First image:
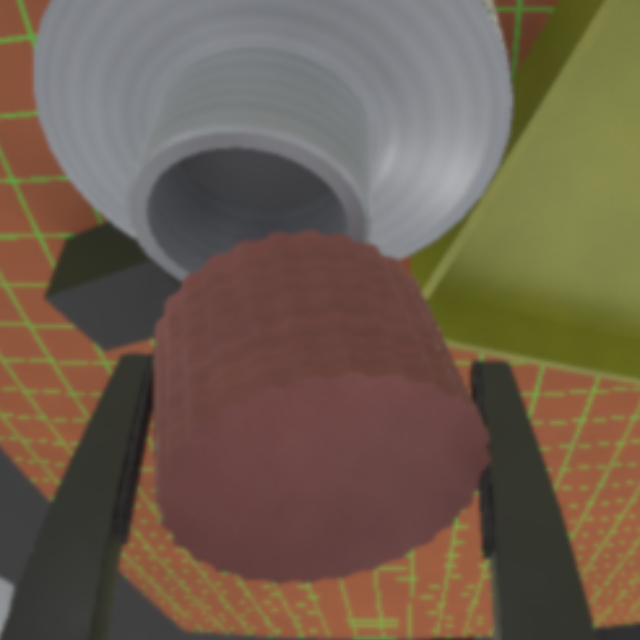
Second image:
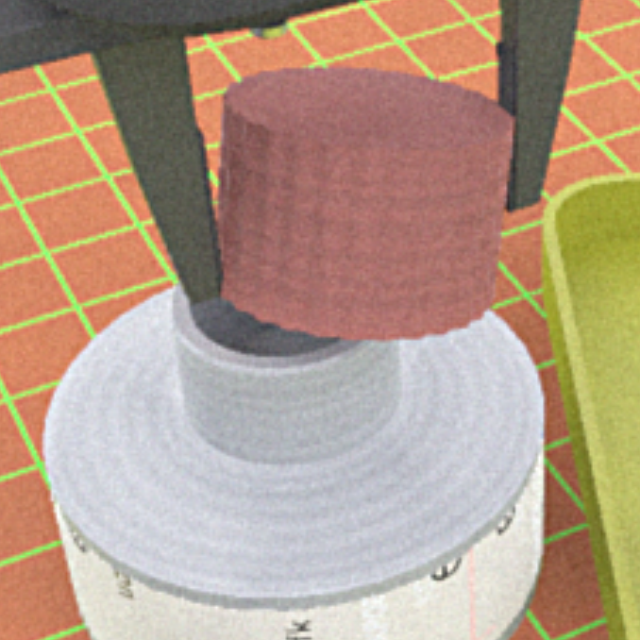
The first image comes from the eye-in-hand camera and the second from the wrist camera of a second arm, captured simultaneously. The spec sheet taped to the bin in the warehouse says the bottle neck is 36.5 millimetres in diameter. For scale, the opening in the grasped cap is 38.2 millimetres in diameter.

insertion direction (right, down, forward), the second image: [0.01, 0.76, 0.65]
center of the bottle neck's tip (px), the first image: [246, 226]
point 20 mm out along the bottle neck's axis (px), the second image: [271, 193]
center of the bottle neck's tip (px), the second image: [283, 295]

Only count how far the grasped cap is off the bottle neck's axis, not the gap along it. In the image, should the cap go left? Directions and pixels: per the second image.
Yes

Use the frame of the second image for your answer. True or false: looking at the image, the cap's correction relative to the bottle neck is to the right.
False
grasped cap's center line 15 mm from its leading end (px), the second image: [362, 190]
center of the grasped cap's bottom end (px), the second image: [354, 284]
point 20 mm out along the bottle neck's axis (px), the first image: [227, 338]
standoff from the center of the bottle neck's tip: 10.8 mm
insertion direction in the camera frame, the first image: [0.01, -0.71, 0.70]
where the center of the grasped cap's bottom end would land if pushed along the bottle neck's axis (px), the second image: [358, 339]

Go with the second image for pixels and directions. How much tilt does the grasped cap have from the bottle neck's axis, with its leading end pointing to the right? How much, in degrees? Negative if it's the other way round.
-9

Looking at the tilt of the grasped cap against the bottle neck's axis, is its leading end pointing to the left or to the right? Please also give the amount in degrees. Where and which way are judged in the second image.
9 degrees left

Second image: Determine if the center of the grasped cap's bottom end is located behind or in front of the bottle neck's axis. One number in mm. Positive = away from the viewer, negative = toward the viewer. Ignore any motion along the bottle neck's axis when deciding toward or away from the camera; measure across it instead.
-12.4

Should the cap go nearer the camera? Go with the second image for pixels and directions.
No
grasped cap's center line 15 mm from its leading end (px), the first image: [310, 420]
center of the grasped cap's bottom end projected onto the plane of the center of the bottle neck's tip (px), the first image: [299, 293]

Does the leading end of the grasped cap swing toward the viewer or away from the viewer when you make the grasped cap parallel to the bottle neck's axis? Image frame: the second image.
away

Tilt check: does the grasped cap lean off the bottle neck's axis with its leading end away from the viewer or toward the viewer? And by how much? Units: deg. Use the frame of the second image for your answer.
16 degrees toward
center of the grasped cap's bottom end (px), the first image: [293, 349]
